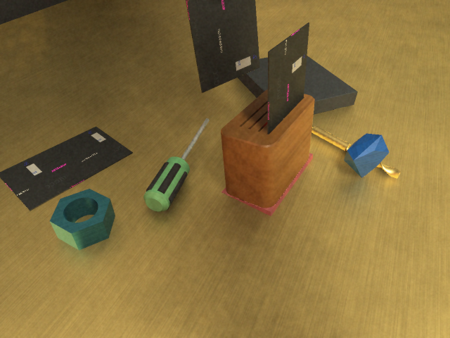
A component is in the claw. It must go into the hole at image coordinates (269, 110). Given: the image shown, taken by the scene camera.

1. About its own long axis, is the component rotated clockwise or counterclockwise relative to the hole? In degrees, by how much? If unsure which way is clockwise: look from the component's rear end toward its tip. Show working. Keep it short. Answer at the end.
Across its tip, its midline runs from (203, 92) to (258, 68)
Matched to the hole, that would run from (211, 93) to (251, 67)
So it's rolled about 15° clockwise
Answer: clockwise, 15°
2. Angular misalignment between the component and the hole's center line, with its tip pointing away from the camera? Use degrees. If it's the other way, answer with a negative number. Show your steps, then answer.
Tip at (232, 79)
30 mm back along its center line: (227, 34)
If it were straight, that would be at (229, 34)
The difference has a component of 1.1 px farther from the camera
At about 0.51 px/mm, that's 1.1 / 0.51 = 2.2 mm
Its rear end leans asin(2.2 / 30) = 4° that way, so its tip points closer to the camera
Answer: -4
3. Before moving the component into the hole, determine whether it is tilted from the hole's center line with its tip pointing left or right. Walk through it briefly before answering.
Tip at (232, 79)
30 mm back along its center line: (227, 34)
If it were straight, that would be at (229, 34)
The difference has a component of 2.7 px left
At about 1.57 px/mm, that's 2.7 / 1.57 = 1.7 mm
Its rear end leans asin(1.7 / 30) = 3° that way, so its tip points right
Answer: right
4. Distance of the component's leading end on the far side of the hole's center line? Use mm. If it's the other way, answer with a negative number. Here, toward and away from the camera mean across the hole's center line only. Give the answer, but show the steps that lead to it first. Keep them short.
Tip at (232, 79), hole at (269, 110)
Gap along the axis ≈ 18.3 mm
Pushed straight in, it lands at (233, 103)
Its miss has a component of 8.1 px farther from the camera
Scale that way ≈ 0.69 px/mm
Offset = 8.1 / 0.69 = 11.7 mm
Answer: 11.7
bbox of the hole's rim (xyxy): [248, 93, 286, 128]
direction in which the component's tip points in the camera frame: [0.13, 0.82, 0.56]
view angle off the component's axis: 70°
